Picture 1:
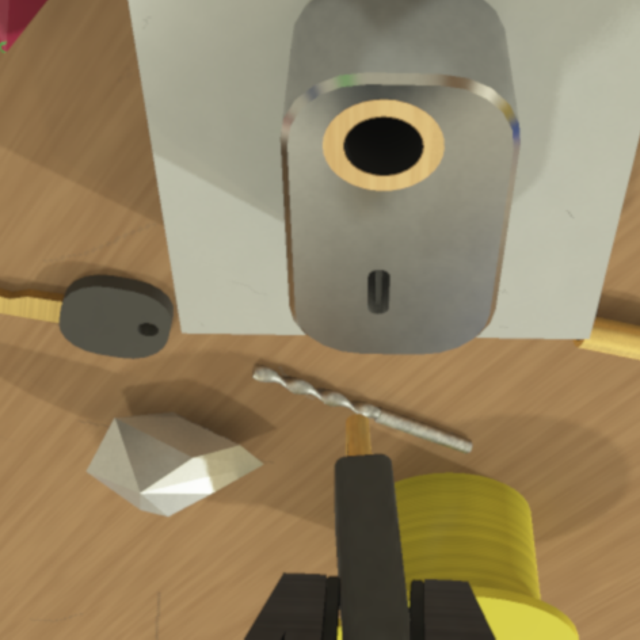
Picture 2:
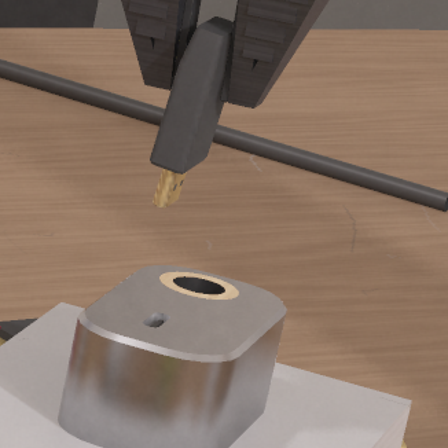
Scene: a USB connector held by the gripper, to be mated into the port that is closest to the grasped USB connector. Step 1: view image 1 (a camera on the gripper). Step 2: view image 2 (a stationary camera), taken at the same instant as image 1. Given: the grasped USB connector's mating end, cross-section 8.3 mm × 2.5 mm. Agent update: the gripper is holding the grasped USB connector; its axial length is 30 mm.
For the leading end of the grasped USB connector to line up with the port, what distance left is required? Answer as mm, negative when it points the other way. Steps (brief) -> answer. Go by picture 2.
Tip at (164, 201), port at (156, 320)
Gap along the axis ≈ 19.6 mm
Pushed straight in, it lands at (140, 317)
Its miss has a component of 15.8 px left
Scale that way ≈ 6.26 px/mm
Offset = 15.8 / 6.26 = 2.5 mm
Final answer: -2.5
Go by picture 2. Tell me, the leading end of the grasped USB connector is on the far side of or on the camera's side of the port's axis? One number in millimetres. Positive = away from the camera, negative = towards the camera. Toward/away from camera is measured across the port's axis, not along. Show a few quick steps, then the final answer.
Picture 2: tip at (164, 201), port at (156, 320)
Picture 1: tip at (356, 433), port at (378, 292)
Let g be the gap along the axis, d the offset away from picture 2's camera, and s the offset to the right in picture 2
s ≈ -2.5 mm
In picture 2 it looks 18.6 mm out along the axis: 0.96 g + 0.29 d = 18.6
In picture 1 it looks 15.7 mm out along the axis: 0.77 g - 0.63 d - 0.14 s = 15.7
Solving: g = 19.5 mm, d = -0.5 mm
Final answer: -0.5
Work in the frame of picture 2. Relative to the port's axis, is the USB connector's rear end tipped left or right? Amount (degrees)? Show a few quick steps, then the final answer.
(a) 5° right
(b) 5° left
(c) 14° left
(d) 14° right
Tip at (164, 201)
20 mm back along its center line: (201, 83)
If it were straight, that would be at (190, 80)
The difference has a component of 12.2 px right
At about 6.43 px/mm, that's 12.2 / 6.43 = 1.9 mm
Its rear end leans asin(1.9 / 20) = 5° that way, so its tip points left
Final answer: a
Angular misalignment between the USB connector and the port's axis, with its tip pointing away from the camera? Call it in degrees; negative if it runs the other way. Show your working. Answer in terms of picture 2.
If it were straight, the USB connector would be seen about 75° from end-on
It's seen about 74° from end-on
Its rear end leans 75 - 74 = 1° towards the camera, so its tip points away from the camera
Final answer: 1
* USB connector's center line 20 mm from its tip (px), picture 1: (372, 612)
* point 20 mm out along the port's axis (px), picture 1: (377, 431)
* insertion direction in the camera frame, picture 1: [0.00, -0.65, 0.76]
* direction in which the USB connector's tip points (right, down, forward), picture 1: [-0.10, -0.64, 0.76]
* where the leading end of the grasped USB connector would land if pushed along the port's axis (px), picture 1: (359, 297)
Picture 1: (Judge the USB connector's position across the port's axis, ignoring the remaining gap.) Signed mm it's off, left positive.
2.4 mm
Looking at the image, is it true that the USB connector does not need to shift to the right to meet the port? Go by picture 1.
No
